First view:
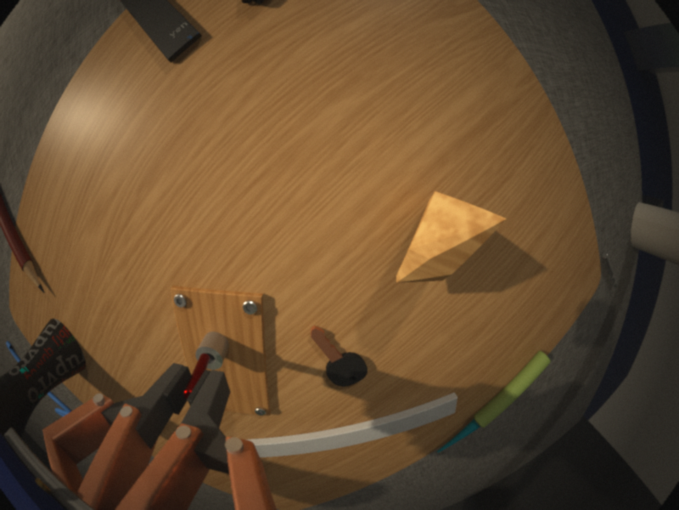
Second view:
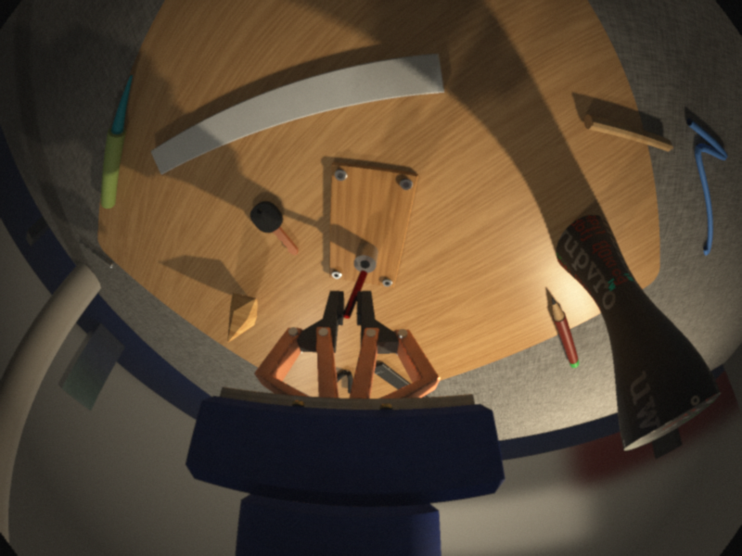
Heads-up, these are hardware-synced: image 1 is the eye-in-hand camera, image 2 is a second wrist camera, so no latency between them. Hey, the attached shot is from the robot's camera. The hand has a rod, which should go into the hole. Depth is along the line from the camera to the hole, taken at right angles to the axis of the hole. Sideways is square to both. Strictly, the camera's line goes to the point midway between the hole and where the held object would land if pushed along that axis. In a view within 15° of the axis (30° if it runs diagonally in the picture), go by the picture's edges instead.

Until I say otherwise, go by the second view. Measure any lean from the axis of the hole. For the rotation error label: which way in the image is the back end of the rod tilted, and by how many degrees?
Left, 9°
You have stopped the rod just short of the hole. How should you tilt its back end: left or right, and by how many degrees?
Right, 9°
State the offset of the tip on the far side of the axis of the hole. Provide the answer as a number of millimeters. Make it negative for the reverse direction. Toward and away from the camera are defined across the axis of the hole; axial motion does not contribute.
3.2
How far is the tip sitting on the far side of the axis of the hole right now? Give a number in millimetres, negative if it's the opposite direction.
3.2
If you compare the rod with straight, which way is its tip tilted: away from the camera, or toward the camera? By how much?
Toward the camera, 14 degrees
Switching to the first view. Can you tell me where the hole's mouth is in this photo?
[208, 358]
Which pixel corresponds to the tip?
[204, 357]
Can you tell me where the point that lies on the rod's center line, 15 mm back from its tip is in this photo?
[198, 373]
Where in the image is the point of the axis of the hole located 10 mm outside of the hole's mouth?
[202, 372]
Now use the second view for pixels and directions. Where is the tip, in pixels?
[364, 272]
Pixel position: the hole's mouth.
[364, 264]
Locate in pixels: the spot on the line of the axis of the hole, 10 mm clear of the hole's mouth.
[362, 275]
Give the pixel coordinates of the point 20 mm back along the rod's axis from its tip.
[353, 299]
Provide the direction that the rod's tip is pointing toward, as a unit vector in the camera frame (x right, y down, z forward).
[0.30, -0.79, 0.54]
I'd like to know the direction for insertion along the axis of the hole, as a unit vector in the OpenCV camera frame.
[0.12, -0.67, 0.73]
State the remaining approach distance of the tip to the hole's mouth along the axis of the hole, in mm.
3.5 mm
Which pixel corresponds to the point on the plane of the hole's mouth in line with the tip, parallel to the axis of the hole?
[364, 268]
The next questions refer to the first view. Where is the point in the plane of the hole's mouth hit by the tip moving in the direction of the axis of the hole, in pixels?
[207, 353]
